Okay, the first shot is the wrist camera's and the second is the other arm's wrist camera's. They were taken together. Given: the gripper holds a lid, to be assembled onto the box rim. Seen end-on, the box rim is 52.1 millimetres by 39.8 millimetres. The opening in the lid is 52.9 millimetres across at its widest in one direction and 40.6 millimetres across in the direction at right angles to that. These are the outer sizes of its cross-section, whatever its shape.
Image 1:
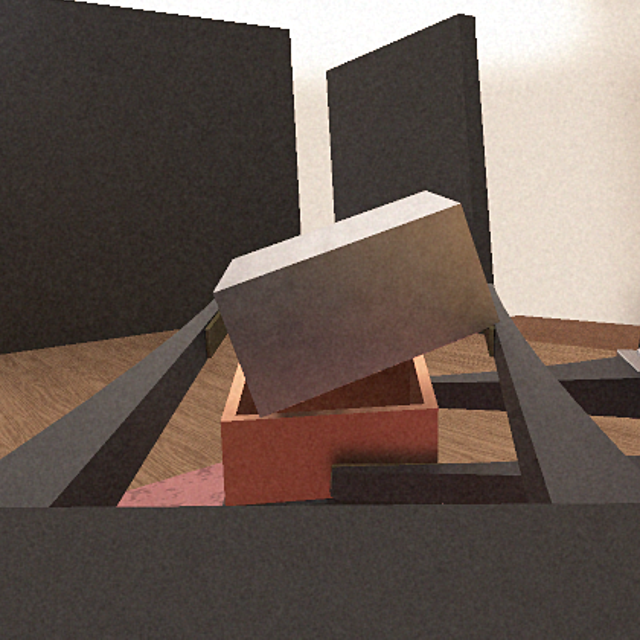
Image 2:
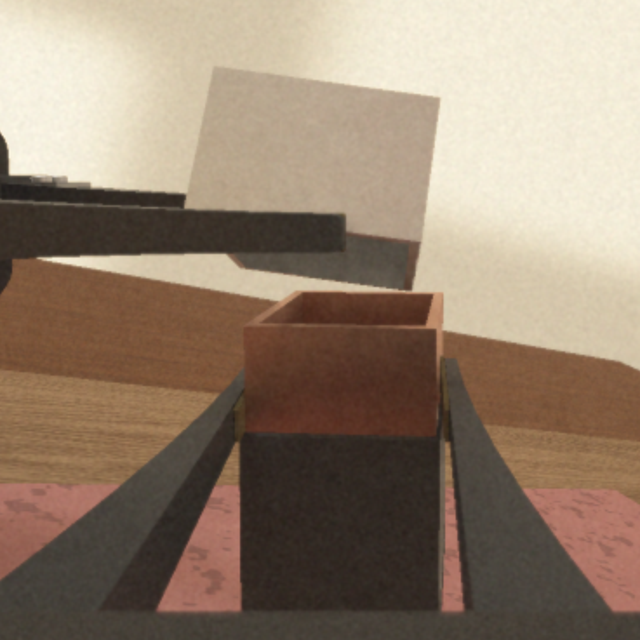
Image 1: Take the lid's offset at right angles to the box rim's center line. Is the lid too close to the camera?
Yes.

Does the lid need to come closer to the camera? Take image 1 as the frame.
No.

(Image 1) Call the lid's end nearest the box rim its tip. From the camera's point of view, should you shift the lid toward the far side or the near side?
The far side

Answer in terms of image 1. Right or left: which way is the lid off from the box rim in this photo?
It's off to the right.

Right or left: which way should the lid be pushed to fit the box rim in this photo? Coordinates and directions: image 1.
It should be pushed to the left.

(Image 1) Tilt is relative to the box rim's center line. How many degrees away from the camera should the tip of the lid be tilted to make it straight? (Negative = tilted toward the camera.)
6.2°

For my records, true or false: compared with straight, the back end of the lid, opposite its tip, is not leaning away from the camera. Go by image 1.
False

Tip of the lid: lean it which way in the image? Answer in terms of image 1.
Left
